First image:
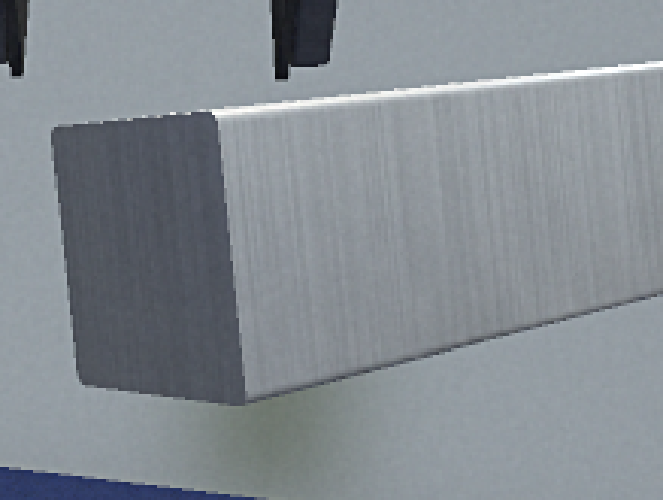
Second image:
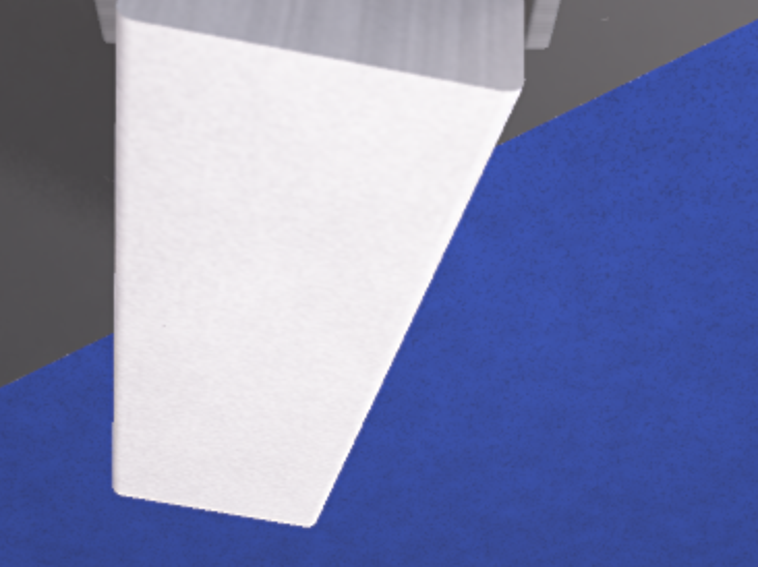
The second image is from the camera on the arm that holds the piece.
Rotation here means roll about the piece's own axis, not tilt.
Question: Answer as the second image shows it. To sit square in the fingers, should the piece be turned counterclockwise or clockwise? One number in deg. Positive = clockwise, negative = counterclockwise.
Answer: -5.9
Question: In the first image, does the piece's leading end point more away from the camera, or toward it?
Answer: Toward
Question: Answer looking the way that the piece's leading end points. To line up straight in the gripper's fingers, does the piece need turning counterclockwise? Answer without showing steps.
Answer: Yes
